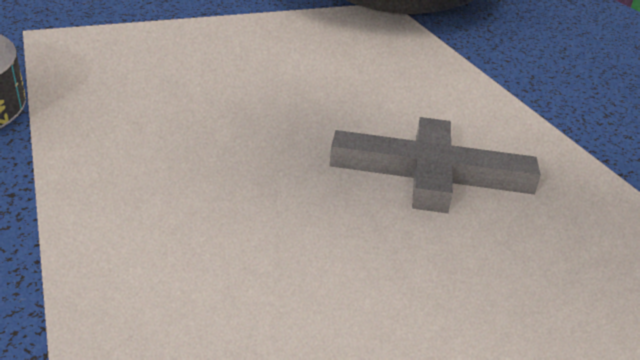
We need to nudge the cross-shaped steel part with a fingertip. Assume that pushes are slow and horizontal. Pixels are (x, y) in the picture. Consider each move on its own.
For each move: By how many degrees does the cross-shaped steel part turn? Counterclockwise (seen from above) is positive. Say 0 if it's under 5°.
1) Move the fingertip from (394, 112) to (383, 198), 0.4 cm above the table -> 52
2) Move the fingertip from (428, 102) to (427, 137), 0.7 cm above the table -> 0
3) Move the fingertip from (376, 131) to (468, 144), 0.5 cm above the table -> -36
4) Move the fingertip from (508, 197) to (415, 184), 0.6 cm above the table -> -24
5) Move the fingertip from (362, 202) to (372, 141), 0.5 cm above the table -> -31
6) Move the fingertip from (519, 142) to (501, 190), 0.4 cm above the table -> -32
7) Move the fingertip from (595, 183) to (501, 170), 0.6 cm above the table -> 0
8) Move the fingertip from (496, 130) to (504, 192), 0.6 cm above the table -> -36
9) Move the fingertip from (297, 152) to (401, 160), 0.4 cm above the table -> 0
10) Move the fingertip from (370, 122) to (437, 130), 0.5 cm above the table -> -17
